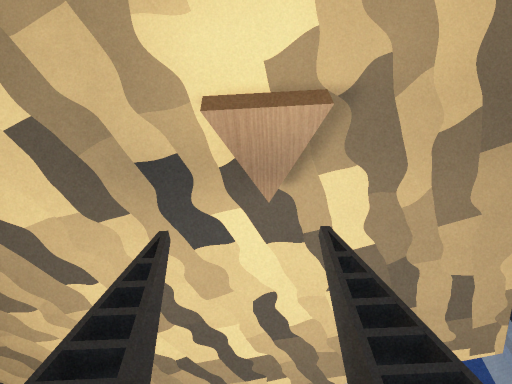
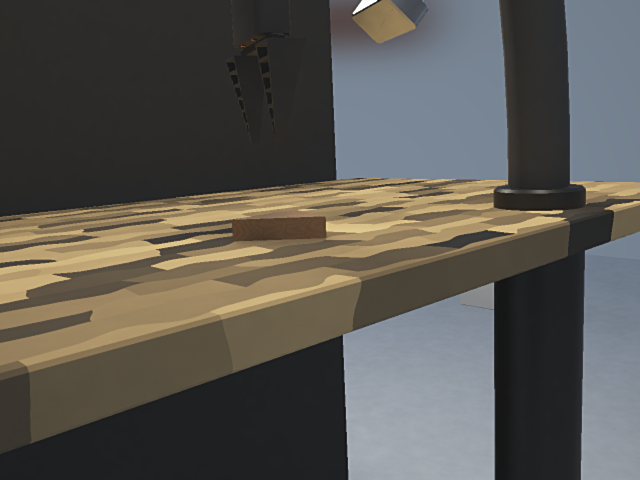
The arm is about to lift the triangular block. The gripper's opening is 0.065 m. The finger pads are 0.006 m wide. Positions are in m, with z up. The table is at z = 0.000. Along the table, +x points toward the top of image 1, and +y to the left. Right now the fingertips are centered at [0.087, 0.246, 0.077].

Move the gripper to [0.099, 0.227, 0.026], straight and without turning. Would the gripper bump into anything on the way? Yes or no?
No
